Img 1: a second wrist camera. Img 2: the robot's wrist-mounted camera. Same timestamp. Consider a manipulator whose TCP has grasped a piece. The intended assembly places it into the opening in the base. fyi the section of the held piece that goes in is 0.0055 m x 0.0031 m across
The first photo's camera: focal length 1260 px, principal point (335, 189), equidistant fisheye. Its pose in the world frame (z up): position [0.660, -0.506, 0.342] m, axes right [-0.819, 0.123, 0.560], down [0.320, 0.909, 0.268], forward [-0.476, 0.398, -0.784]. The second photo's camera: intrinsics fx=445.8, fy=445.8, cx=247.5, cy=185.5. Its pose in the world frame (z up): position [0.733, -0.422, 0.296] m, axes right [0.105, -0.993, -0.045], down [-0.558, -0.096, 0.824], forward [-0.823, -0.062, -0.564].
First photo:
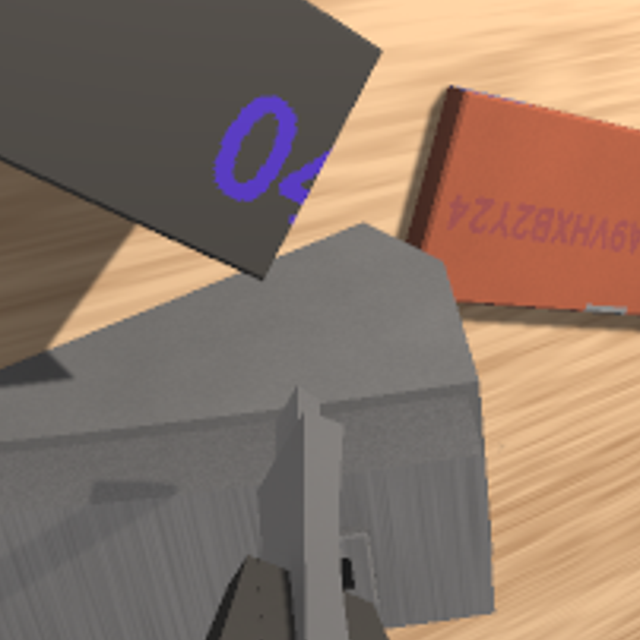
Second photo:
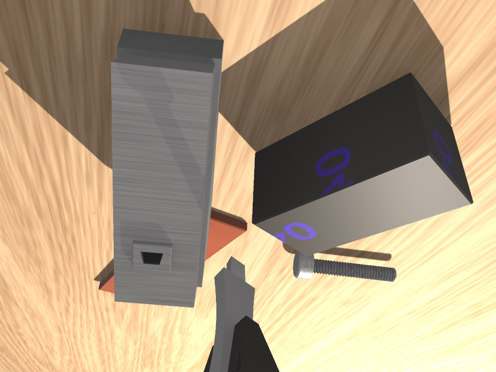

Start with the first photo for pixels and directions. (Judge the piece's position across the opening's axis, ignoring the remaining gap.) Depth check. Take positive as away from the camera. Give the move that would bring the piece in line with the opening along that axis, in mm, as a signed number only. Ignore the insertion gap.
+25.6

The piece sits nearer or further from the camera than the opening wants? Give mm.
Nearer, 25.6 mm.

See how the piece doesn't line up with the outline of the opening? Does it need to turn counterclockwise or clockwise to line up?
counterclockwise

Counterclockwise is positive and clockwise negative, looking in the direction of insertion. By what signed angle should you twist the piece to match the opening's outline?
+34°

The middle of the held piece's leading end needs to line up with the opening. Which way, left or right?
right

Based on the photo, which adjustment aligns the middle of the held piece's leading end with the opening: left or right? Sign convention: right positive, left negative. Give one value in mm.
2.6
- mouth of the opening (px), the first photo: (335, 576)
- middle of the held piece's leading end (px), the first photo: (299, 407)
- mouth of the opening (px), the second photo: (151, 258)
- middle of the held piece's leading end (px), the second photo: (234, 263)
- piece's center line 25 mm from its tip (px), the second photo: (234, 317)
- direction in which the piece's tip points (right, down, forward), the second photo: [-0.03, -0.39, 0.92]
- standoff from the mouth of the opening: 0.2 mm
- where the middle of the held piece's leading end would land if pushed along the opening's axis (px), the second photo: (234, 263)
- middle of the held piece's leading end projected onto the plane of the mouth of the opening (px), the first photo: (299, 406)

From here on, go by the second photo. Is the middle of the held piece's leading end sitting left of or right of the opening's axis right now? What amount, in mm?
right, 25.6 mm

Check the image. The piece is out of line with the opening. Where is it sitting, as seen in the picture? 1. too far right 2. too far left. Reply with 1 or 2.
1
